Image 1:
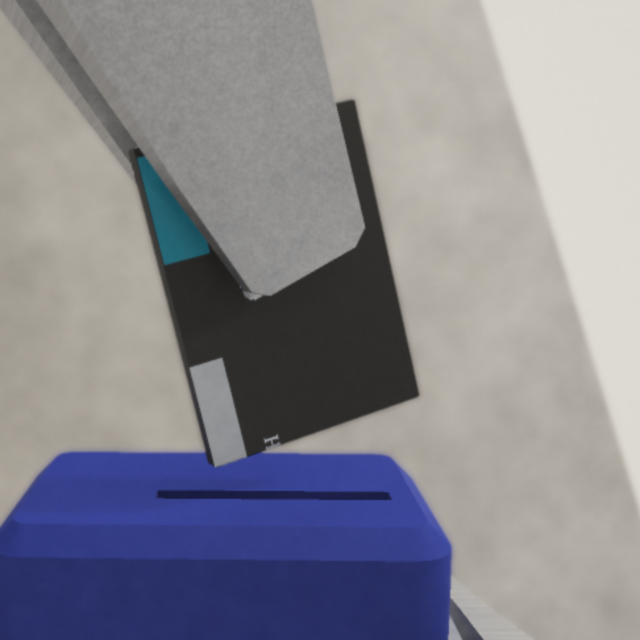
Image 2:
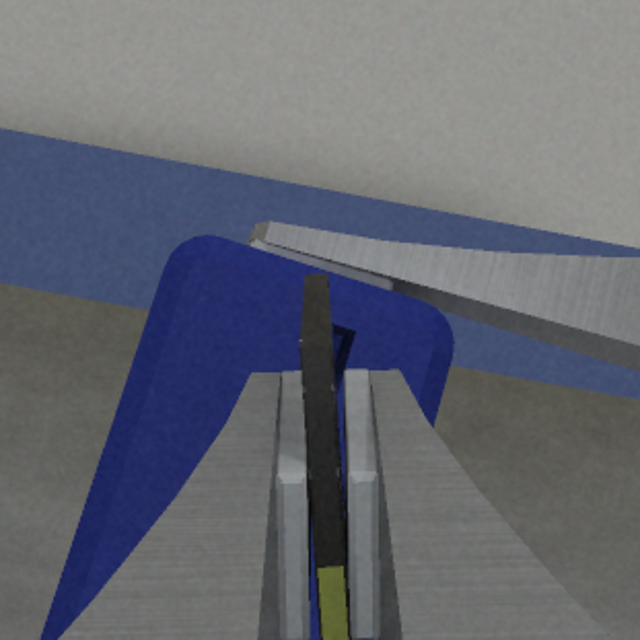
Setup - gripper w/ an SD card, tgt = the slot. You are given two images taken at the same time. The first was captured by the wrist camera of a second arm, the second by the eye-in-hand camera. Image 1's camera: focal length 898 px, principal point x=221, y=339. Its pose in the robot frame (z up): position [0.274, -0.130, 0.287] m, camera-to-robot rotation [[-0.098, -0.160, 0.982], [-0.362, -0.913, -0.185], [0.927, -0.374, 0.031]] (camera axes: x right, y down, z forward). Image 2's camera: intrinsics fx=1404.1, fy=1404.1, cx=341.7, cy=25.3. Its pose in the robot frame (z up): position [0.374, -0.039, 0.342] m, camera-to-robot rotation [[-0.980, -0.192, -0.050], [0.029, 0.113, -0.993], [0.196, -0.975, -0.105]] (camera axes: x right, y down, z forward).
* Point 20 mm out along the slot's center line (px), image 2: x=322, y=467
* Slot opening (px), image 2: x=304, y=455
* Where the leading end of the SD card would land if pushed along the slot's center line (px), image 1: x=316, y=495
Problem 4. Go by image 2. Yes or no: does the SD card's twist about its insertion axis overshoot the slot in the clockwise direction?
No
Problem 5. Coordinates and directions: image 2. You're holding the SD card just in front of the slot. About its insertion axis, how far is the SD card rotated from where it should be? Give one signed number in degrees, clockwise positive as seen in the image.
-22°
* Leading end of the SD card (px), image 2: x=325, y=408
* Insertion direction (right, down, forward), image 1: [0.00, 0.99, 0.16]
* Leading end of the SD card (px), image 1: x=317, y=430
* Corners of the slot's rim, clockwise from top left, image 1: x=157, y=489, x=388, y=491, x=392, y=500, x=155, y=498
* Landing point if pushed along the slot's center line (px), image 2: x=319, y=407
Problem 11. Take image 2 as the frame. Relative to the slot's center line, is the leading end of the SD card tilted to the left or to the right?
Right
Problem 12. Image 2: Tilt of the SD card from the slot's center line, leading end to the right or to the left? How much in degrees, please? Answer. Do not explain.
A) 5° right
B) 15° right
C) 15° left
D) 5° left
A
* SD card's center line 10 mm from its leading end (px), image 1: x=295, y=337
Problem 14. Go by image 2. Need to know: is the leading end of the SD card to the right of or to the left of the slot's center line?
Right
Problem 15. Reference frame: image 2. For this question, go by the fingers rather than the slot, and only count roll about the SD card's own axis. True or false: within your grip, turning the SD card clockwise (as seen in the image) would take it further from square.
False
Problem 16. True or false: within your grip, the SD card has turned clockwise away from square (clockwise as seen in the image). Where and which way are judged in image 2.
False
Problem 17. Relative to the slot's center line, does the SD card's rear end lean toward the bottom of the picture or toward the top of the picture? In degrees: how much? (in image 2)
13° down
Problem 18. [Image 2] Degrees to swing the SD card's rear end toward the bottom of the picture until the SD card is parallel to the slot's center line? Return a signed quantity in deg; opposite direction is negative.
-13
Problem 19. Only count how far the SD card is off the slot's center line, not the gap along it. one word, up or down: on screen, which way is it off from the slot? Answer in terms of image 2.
up
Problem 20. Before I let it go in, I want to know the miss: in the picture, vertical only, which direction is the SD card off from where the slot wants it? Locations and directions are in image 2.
Up
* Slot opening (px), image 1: x=273, y=495
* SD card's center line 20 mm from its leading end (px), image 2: x=326, y=474
